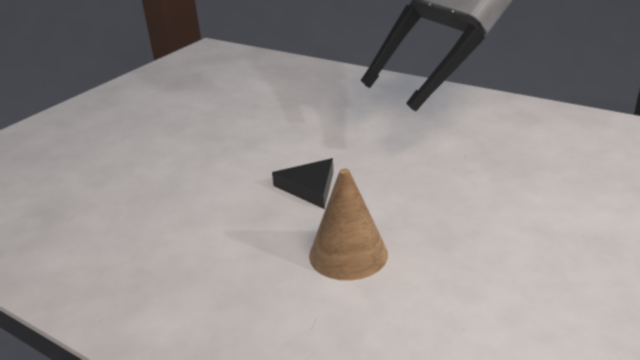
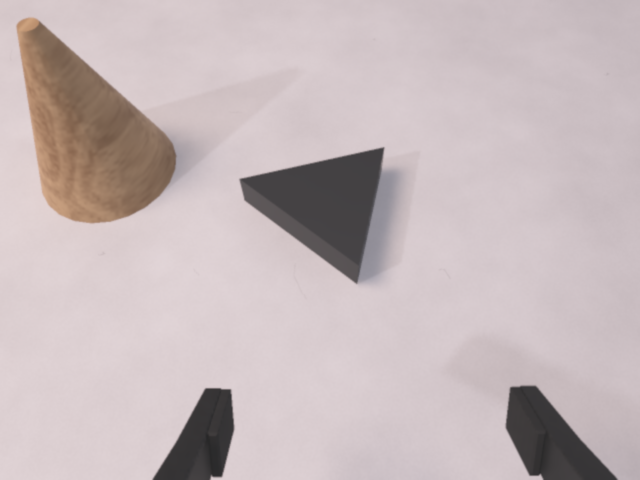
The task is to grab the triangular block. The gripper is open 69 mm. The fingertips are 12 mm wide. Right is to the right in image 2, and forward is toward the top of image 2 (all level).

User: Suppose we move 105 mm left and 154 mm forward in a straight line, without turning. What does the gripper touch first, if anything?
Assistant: The wooden cone
